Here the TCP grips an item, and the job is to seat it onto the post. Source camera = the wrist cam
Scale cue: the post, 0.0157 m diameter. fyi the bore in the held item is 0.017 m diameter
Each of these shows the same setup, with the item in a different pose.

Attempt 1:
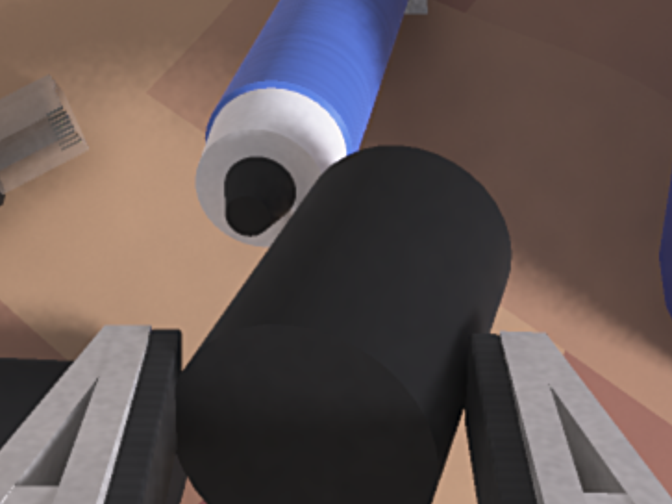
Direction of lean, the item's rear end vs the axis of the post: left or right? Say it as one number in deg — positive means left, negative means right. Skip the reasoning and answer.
7

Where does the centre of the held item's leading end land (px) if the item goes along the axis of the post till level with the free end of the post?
(410, 218)

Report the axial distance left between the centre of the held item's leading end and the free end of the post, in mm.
5 mm

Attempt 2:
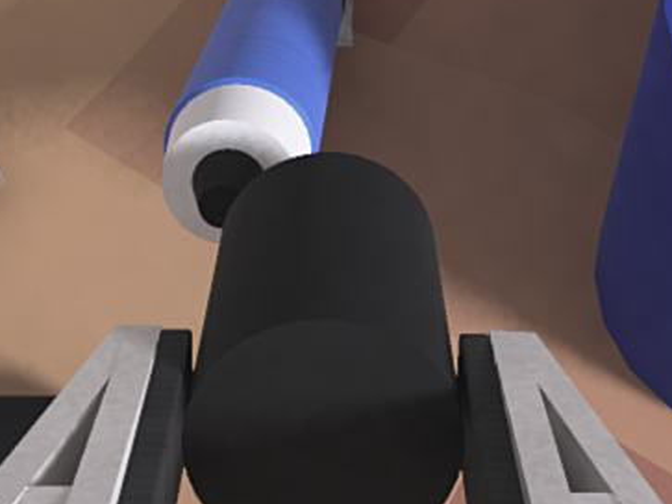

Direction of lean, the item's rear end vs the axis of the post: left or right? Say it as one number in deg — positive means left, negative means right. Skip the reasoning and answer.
-3

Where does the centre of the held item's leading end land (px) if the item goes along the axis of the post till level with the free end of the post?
(329, 235)

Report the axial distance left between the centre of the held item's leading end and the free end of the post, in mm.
3 mm

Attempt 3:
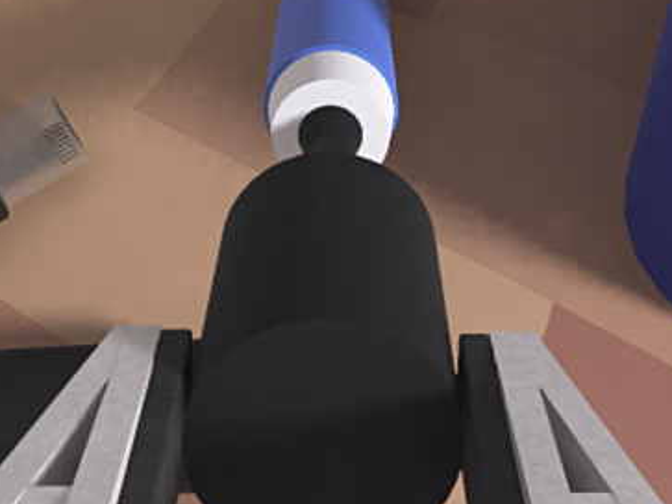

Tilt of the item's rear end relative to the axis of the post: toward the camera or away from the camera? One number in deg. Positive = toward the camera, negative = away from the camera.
0

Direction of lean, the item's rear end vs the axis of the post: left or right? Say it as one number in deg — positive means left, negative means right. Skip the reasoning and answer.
0

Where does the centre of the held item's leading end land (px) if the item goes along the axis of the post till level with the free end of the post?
(330, 154)

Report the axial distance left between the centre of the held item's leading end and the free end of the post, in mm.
25 mm

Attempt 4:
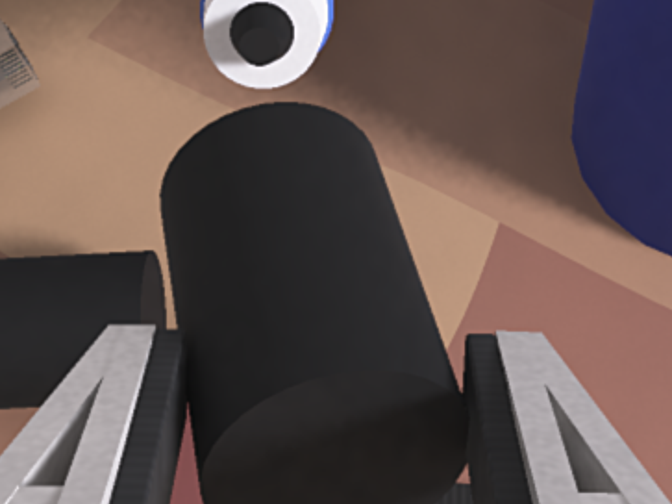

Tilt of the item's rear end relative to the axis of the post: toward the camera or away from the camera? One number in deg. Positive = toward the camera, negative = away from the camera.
-16

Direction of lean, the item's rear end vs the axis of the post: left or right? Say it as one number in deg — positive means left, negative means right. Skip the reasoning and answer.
-15

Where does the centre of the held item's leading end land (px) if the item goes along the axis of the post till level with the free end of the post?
(284, 80)

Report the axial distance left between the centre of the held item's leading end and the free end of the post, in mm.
31 mm

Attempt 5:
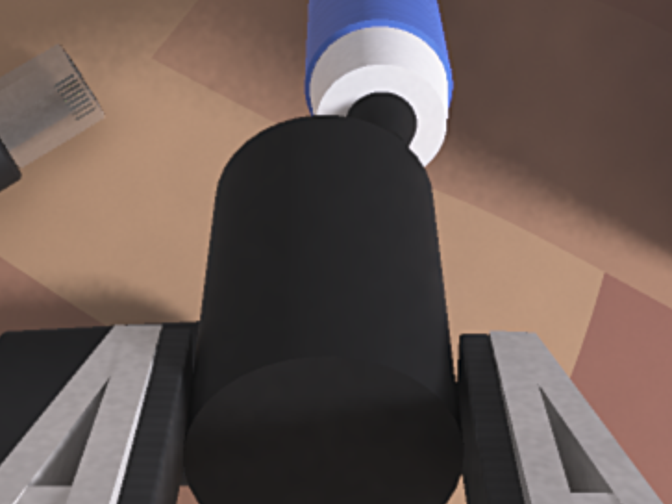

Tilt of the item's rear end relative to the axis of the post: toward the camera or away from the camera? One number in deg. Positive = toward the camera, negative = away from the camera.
-7

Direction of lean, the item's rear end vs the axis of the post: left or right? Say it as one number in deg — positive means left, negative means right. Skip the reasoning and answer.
0

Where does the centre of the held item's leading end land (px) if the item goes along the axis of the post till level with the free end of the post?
(325, 149)

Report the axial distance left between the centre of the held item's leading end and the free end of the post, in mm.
11 mm

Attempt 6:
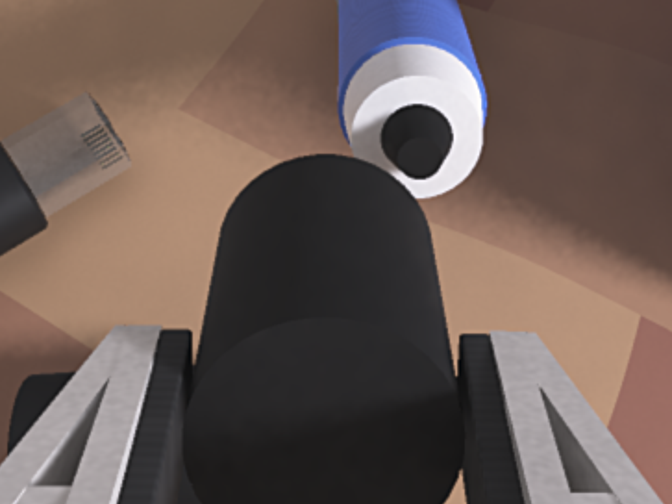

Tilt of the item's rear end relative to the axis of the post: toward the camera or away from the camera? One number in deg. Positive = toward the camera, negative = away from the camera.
1

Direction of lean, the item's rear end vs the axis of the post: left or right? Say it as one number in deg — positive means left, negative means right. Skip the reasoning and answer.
-1

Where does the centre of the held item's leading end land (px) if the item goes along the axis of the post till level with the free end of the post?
(326, 211)

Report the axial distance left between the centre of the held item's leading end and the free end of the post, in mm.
10 mm

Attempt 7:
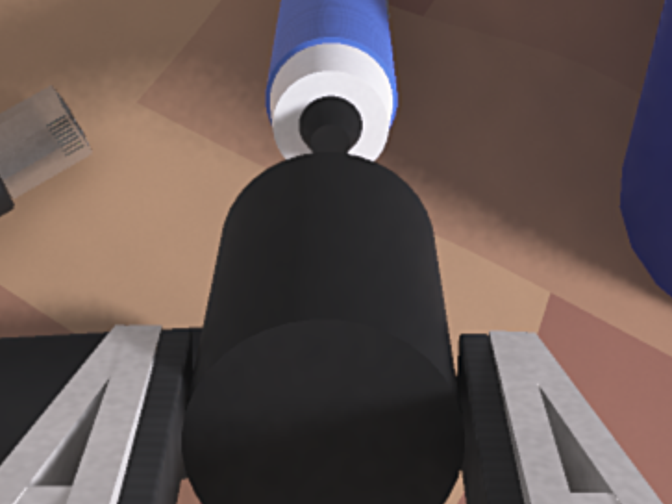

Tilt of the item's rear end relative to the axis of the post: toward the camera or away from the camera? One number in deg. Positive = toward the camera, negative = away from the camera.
0

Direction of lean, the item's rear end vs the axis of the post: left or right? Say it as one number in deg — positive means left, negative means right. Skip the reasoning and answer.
0

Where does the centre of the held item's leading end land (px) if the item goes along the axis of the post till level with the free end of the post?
(330, 143)

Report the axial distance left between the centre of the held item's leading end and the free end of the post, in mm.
28 mm
